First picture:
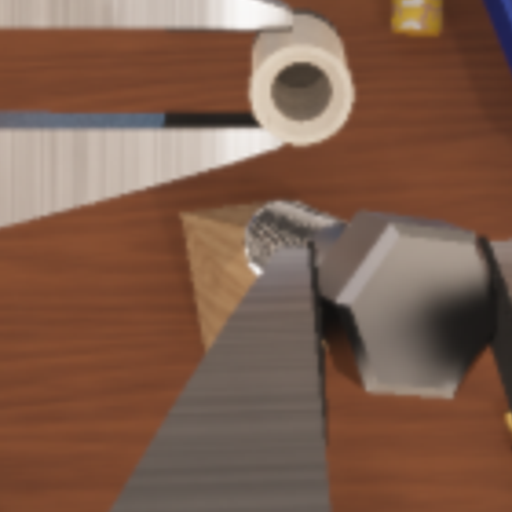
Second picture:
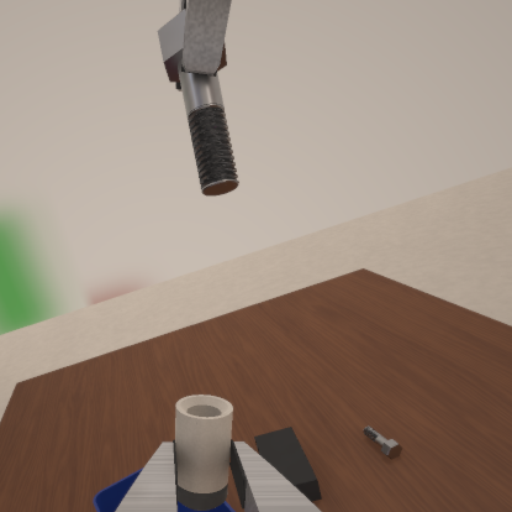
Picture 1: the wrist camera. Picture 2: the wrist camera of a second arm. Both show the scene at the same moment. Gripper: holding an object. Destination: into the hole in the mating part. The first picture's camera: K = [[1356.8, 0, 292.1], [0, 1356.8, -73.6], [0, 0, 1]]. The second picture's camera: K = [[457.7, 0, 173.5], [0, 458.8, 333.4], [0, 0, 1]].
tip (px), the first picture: (280, 239)
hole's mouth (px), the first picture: (301, 94)
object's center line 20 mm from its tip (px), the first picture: (340, 269)
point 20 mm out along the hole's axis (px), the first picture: (305, 130)
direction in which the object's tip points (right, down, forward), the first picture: [-0.33, 0.05, 0.94]
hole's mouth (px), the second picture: (204, 406)
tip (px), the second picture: (220, 189)
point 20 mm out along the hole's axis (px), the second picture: (207, 342)
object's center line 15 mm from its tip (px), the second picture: (209, 132)
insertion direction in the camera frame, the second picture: [-0.03, 0.96, 0.27]
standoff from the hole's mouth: 6.2 cm
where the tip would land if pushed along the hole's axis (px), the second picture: (209, 412)
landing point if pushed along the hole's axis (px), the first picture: (275, 100)
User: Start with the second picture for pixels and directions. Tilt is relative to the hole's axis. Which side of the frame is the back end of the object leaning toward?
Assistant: Left
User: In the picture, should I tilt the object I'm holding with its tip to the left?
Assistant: Yes
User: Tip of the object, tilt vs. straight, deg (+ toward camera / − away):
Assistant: 17°
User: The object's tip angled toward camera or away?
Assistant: toward
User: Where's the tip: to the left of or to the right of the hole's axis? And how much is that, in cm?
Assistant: 0.2 cm right
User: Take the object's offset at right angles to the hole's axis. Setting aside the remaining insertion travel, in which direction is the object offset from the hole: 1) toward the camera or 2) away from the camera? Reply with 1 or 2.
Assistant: 1
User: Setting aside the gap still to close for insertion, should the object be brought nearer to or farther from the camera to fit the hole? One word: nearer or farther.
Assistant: farther
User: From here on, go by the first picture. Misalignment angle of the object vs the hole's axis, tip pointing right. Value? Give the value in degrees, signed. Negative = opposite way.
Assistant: -19
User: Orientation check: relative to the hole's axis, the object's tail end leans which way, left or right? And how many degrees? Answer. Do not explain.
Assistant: 19 deg right
